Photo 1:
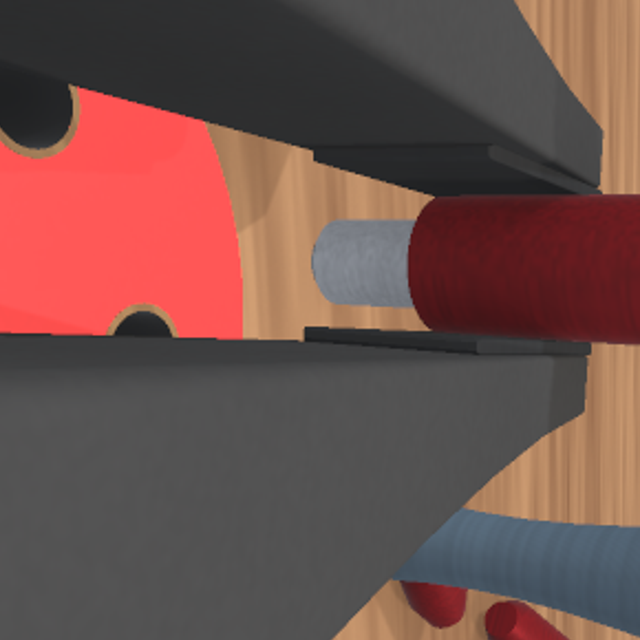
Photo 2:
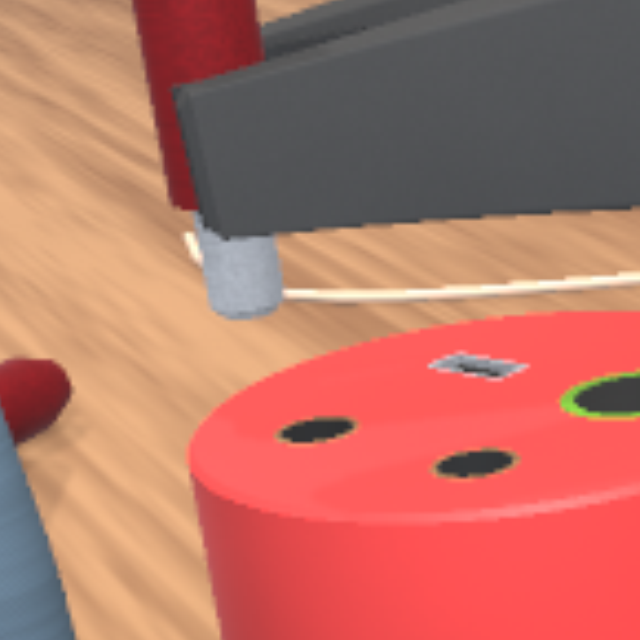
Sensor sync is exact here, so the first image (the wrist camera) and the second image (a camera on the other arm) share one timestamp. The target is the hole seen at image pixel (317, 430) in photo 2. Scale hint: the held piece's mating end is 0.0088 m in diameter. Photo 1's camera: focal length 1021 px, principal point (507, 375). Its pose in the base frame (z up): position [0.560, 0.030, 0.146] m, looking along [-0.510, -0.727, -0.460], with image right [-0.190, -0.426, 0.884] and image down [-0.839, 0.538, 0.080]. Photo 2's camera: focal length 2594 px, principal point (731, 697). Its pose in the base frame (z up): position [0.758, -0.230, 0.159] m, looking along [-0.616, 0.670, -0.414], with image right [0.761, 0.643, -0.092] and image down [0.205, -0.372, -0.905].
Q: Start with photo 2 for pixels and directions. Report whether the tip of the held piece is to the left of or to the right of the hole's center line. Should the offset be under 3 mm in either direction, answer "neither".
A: Left

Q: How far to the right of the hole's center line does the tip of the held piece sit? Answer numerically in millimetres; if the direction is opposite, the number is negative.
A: -5.6

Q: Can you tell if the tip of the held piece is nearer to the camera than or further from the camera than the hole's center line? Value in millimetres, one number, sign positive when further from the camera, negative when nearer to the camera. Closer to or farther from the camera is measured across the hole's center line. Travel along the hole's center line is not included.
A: -11.6

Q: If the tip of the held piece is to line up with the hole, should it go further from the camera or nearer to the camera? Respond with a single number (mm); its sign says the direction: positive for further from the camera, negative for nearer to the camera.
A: 11.6

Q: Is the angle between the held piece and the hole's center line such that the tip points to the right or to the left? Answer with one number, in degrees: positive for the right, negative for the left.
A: 0

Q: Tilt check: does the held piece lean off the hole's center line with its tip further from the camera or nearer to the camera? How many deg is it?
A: 0°
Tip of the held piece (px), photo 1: (329, 261)
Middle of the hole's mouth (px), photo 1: (142, 353)
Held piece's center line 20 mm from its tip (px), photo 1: (498, 266)
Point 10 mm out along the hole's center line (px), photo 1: (212, 359)
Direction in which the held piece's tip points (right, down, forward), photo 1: [-0.89, -0.07, 0.46]
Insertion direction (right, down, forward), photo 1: [-0.88, -0.08, 0.46]
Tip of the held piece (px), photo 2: (249, 312)
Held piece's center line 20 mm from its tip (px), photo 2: (219, 143)
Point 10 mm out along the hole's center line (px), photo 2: (304, 353)
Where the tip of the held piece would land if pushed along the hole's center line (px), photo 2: (276, 465)
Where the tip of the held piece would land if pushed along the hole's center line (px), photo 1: (193, 257)
